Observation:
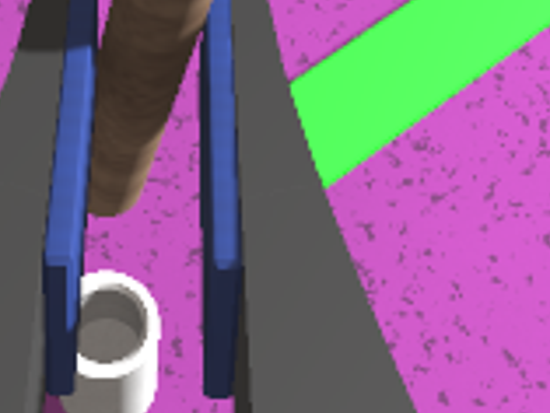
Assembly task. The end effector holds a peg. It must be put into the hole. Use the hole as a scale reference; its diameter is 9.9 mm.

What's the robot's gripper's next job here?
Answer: Tilt the peg's back end 8° left, pivoting on its tip. Shift the peg 4.4 mm towards the camera. Then guide it straight in.
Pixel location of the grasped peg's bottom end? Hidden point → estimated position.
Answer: [104, 180]
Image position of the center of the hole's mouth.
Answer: [105, 323]
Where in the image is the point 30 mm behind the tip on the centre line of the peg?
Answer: [145, 50]
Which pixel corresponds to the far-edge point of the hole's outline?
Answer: [104, 286]
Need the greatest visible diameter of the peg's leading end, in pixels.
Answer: 78 px
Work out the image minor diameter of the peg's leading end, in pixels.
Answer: 71 px
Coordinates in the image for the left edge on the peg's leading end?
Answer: [65, 179]
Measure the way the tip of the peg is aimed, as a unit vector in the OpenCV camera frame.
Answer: [-0.17, 0.58, 0.80]
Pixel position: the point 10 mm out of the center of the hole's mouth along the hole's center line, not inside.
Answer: [104, 296]
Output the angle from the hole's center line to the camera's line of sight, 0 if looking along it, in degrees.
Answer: 19°
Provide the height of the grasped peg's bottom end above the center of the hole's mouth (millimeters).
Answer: 34.3 mm
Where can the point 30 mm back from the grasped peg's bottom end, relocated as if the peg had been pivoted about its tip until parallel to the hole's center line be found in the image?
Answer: [101, 48]
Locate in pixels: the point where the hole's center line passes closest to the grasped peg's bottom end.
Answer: [101, 217]
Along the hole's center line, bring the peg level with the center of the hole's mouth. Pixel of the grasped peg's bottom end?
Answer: [107, 290]
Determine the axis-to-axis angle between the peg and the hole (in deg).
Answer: 8°
